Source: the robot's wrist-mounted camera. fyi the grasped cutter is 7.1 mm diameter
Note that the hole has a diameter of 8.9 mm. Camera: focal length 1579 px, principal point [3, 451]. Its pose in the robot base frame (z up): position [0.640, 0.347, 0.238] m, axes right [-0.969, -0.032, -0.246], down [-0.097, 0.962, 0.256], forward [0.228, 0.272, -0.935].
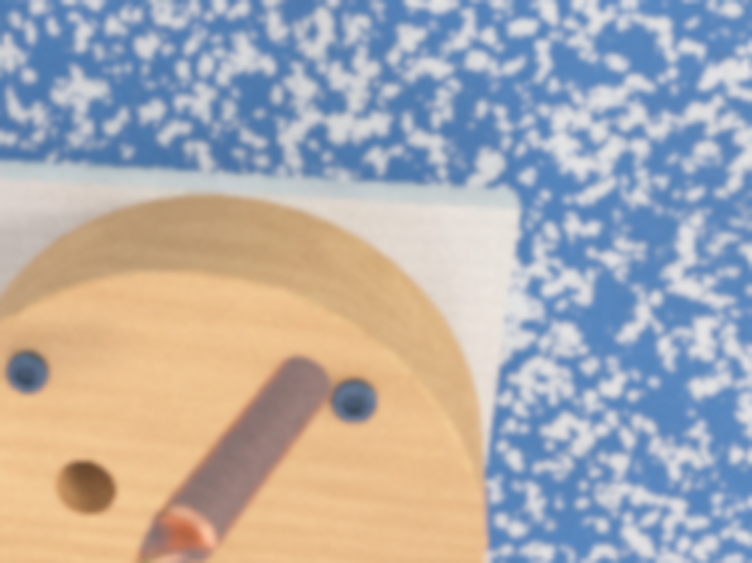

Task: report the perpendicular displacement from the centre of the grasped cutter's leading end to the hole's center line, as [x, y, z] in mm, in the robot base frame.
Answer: [30.2, 28.7, -6.0]
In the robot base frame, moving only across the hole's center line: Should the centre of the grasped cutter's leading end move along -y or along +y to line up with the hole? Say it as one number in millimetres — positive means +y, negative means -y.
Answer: +29
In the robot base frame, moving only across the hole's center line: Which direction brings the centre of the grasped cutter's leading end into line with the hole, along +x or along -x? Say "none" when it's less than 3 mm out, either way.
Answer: +x
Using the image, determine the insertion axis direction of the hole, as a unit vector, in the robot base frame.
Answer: [0.00, -0.21, -0.98]
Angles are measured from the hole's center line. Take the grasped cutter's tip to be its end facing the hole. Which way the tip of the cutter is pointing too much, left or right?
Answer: It points too much to the right.
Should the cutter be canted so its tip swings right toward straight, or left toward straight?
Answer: Left
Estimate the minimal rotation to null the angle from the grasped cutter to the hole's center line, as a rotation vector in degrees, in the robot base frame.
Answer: [6, -15, 3]
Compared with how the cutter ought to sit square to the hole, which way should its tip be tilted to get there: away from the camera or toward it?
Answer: Away from the camera
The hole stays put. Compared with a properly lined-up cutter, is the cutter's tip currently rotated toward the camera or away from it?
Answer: The tip is rotated 10° toward the camera.
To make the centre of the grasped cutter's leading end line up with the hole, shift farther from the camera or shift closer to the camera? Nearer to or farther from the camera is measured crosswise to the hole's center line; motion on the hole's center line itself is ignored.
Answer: farther
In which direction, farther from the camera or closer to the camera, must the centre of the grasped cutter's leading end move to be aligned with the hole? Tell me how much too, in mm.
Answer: farther, 36 mm
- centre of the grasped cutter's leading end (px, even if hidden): [304, 380]
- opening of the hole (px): [85, 487]
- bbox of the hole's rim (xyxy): [55, 459, 116, 515]
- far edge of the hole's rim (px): [77, 513]
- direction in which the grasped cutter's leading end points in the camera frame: [0.50, -0.49, 0.71]
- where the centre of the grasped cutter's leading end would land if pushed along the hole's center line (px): [319, 309]
